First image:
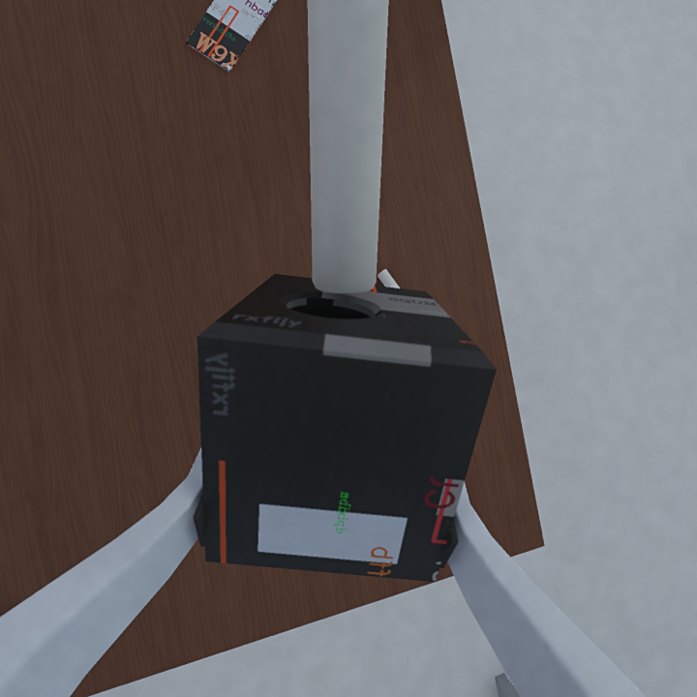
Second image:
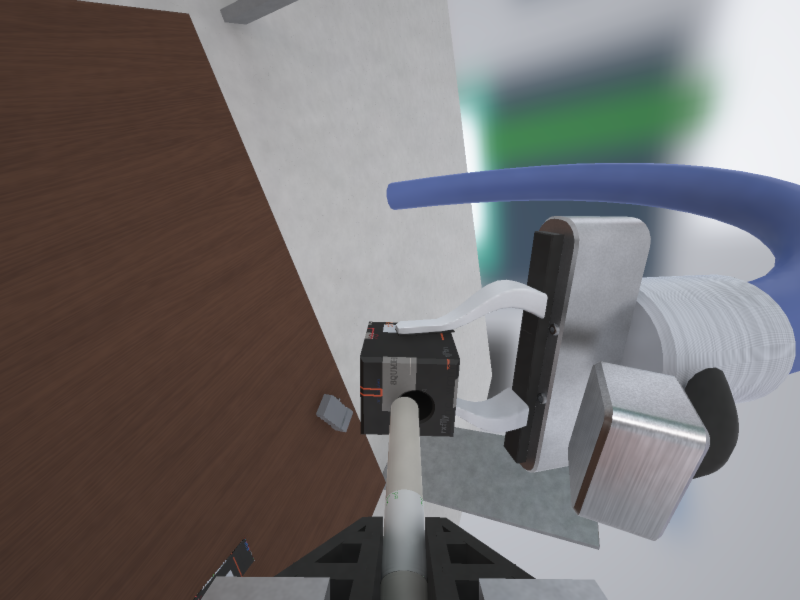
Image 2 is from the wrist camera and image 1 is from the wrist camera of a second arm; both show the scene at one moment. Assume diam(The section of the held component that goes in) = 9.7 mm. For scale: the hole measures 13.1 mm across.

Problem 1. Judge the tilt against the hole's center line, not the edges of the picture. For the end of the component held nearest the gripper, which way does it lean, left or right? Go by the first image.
left
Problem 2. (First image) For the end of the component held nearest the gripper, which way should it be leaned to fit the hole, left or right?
right
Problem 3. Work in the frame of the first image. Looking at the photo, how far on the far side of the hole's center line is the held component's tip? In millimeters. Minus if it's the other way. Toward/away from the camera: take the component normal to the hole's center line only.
4
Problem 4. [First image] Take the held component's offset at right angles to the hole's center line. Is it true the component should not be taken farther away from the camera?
Yes
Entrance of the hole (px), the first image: x=331, y=303
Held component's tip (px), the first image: x=344, y=287
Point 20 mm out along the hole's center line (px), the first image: x=347, y=150
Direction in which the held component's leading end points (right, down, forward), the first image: [-0.02, 0.94, 0.35]
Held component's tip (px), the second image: x=404, y=406
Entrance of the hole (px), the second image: x=414, y=407
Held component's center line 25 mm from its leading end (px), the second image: x=404, y=466
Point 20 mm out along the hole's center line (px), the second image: x=416, y=447
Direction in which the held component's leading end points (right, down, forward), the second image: [0.01, -0.40, 0.92]
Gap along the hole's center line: 2 mm
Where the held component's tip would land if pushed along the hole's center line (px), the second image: x=404, y=403
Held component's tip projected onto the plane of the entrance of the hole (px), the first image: x=342, y=299
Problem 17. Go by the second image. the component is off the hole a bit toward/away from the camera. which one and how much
toward, 2 mm
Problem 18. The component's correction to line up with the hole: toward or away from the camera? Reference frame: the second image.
Away
